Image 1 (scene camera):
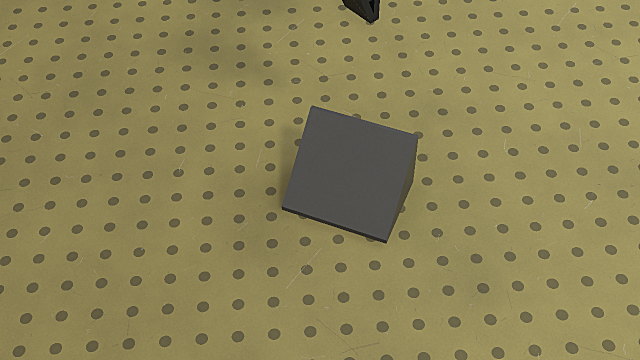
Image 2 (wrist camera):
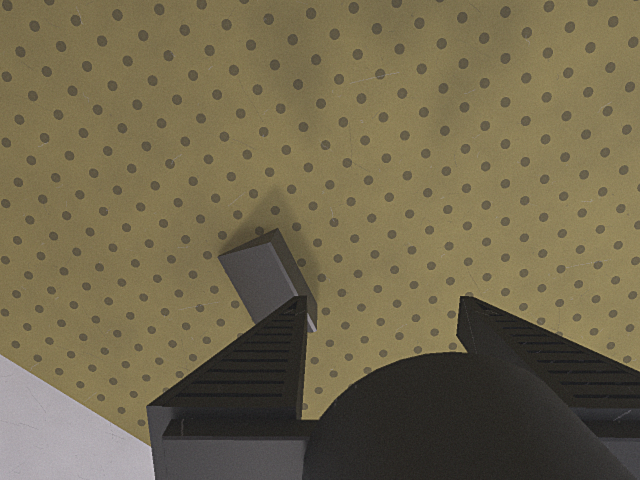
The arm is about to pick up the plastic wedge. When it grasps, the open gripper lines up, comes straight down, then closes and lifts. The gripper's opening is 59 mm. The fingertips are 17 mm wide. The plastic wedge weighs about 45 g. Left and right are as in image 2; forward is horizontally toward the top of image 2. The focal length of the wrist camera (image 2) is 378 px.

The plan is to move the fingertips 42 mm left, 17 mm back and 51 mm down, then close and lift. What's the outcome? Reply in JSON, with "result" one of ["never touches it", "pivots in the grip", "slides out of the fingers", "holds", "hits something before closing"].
{"result": "never touches it"}

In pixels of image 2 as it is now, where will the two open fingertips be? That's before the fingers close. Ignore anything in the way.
[231, 304] and [342, 304]

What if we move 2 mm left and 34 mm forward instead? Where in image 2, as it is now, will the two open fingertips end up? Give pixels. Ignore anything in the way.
[301, 231] and [460, 231]

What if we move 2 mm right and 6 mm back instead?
[313, 328] and [462, 329]

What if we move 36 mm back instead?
[308, 396] and [450, 397]

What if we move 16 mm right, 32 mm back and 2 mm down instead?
[346, 384] and [488, 384]
